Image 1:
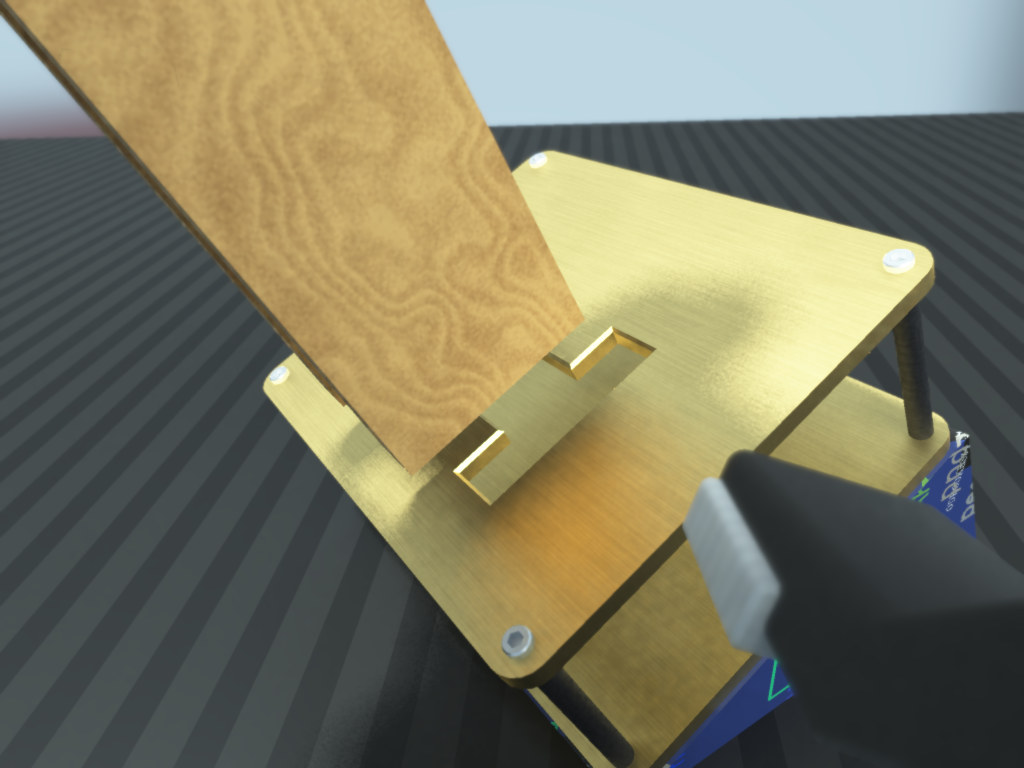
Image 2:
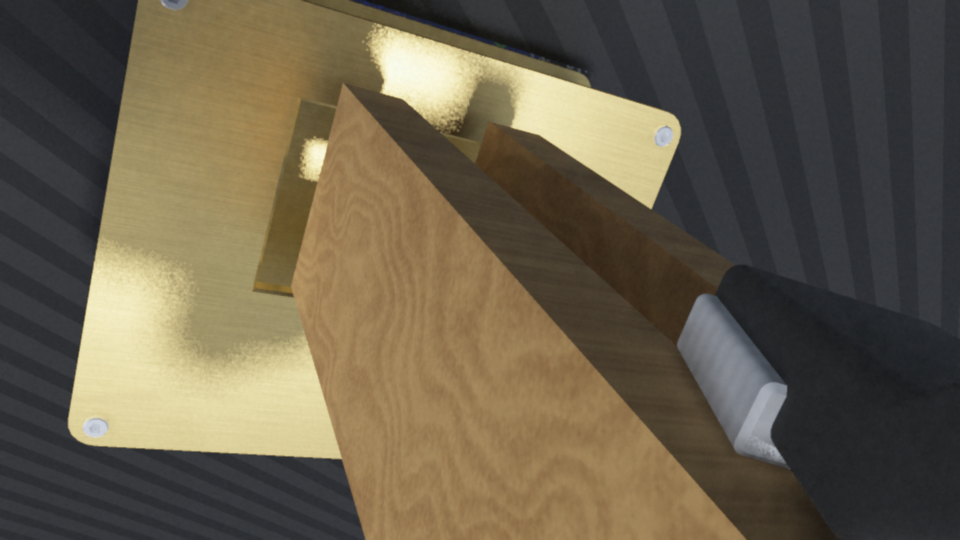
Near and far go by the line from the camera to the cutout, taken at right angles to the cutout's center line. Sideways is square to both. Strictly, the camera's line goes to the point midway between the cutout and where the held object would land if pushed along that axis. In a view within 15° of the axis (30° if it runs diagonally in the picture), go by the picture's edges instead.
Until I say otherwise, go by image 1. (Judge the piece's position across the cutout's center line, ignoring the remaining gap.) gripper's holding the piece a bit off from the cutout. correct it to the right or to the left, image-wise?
to the right

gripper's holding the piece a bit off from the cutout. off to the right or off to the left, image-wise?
to the left
